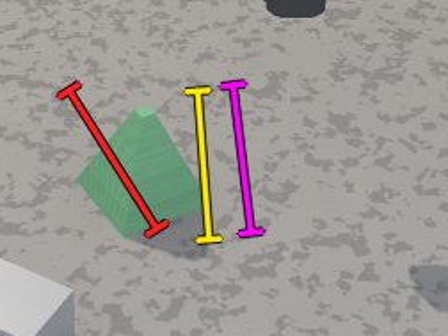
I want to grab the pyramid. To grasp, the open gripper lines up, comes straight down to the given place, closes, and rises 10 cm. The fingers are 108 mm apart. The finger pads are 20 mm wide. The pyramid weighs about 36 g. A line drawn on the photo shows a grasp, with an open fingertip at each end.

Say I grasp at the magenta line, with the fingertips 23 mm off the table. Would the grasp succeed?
No
